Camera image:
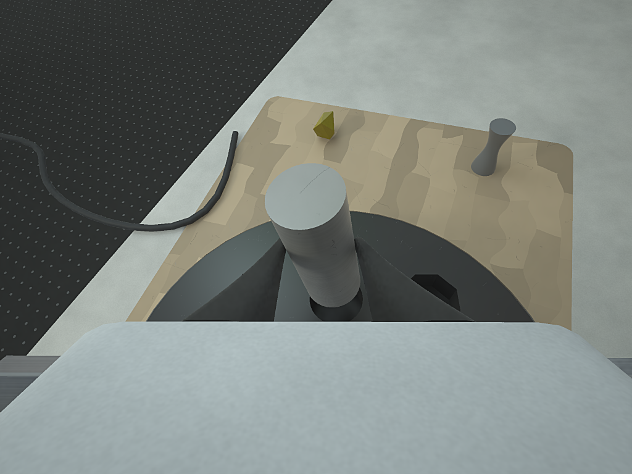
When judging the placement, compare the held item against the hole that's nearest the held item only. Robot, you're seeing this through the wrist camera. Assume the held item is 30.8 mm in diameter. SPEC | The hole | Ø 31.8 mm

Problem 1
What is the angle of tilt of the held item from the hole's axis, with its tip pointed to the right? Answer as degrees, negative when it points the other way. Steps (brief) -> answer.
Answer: Tip at (333, 281)
50 mm back along its center line: (318, 236)
If it were straight, that would be at (328, 235)
The difference has a component of 10.8 px to the left
At about 2.25 px/mm, that's 10.8 / 2.25 = 4.8 mm
Its tail end leans asin(4.8 / 50) = 6° that way, so its tip points to the right
Final answer: 6

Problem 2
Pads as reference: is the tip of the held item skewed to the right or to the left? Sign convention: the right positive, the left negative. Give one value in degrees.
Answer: 10

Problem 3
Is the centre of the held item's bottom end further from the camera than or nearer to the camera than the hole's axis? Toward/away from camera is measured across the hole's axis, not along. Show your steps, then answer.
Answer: Tip at (333, 281), hole at (335, 298)
Gap along the axis ≈ 14.8 mm
Pushed straight in, it lands at (333, 291)
Its miss has a component of 7.1 px further from the camera
Scale that way ≈ 1.57 px/mm
Offset = 7.1 / 1.57 = 4.5 mm
Final answer: further
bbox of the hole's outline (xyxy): [309, 274, 362, 324]
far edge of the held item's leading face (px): (331, 257)
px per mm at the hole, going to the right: 1.7
